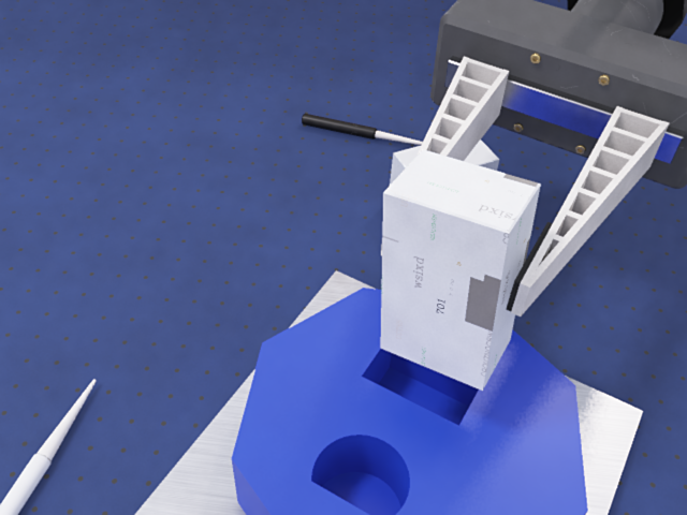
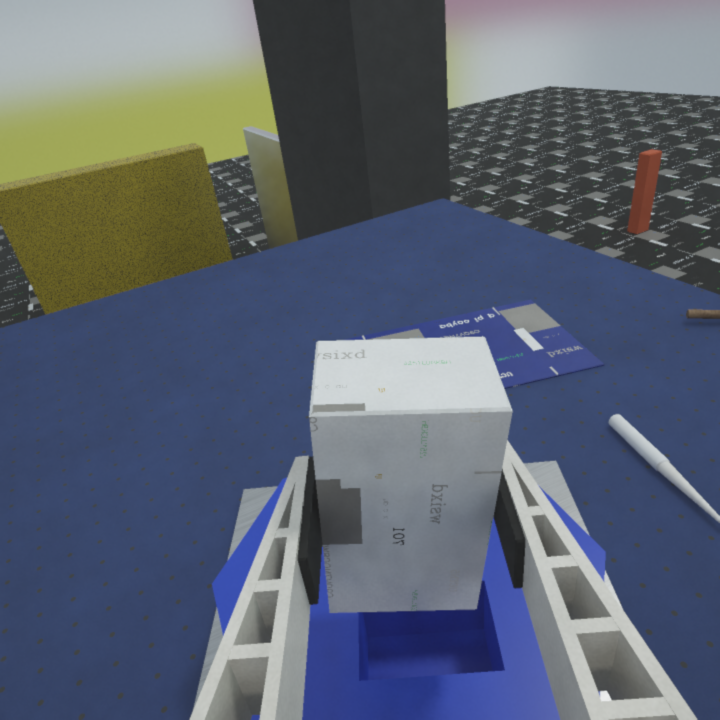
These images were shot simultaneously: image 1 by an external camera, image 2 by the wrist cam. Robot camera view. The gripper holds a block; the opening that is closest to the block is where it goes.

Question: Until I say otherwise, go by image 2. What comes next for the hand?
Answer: Tilt the block's back end 5.3° to the left and 2.2° further from the camera, pivoting on its tip. Move the block 7.2 mm to the right and 3.5 mm nearer to the camera. Then push it straight in.
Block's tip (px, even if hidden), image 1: x=445, y=345
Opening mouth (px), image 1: x=425, y=373
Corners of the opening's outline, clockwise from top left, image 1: x=395, y=326, x=488, y=371, x=459, y=425, x=361, y=376
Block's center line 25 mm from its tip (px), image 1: x=449, y=305
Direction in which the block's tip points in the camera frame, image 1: [0.02, 0.75, 0.66]
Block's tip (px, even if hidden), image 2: x=399, y=568
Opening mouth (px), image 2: x=425, y=627
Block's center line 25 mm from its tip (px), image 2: x=400, y=522
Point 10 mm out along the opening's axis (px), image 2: x=424, y=611
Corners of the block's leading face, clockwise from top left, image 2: x=334, y=533, x=458, y=530, x=473, y=608, x=332, y=611
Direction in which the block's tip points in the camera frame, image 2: [0.02, 0.82, 0.58]
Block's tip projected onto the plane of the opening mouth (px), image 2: x=405, y=620
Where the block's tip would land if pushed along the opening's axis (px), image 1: x=436, y=385
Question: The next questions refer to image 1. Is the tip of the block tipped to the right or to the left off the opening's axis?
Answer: Right
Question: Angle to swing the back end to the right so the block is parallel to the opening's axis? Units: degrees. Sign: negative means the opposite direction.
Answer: 4.5
